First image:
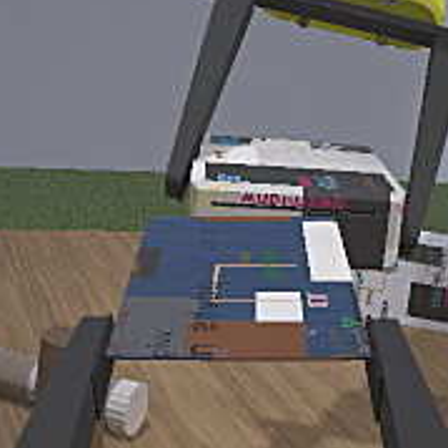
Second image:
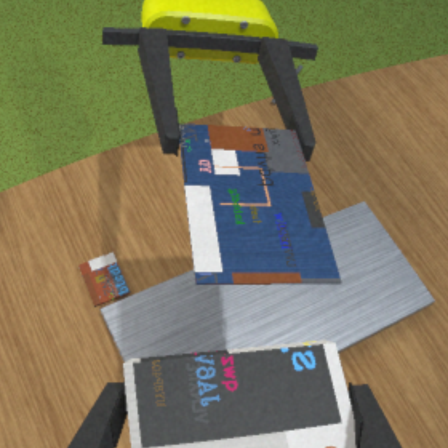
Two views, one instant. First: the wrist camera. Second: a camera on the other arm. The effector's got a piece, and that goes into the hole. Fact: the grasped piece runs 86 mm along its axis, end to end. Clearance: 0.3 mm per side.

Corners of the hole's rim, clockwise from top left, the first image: (214, 201), (377, 212), (377, 216), (214, 206)
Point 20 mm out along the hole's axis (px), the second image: (221, 302)
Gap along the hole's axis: 2.42 cm
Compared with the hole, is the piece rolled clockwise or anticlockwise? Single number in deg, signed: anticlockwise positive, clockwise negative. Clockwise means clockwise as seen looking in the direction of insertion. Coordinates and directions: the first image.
4
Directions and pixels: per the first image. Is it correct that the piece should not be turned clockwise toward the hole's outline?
No
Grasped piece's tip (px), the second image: (271, 283)
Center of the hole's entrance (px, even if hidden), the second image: (230, 354)
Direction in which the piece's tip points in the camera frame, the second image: [0.15, 0.86, -0.50]
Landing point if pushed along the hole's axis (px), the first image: (240, 196)
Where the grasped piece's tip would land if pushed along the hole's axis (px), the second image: (285, 345)
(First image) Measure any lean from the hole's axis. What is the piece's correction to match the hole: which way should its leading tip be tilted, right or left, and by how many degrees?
Left, 3 degrees
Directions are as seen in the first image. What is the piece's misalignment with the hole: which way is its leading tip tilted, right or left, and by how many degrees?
Right, 3 degrees
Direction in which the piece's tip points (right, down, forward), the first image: [-0.01, -0.32, 0.95]
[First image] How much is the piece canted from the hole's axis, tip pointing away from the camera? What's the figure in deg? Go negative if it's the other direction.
-3
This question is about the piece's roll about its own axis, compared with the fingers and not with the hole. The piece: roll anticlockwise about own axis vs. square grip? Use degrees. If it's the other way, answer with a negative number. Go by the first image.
0
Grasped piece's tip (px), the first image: (242, 217)
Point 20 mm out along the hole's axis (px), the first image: (302, 227)
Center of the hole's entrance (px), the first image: (296, 209)
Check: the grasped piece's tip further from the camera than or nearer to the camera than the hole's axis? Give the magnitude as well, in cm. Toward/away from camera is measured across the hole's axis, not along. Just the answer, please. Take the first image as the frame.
Nearer, 0.78 cm
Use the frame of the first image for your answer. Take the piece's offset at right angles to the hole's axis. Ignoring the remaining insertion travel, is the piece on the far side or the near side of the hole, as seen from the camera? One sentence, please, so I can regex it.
It is on the near side.
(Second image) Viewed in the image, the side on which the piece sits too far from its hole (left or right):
Right
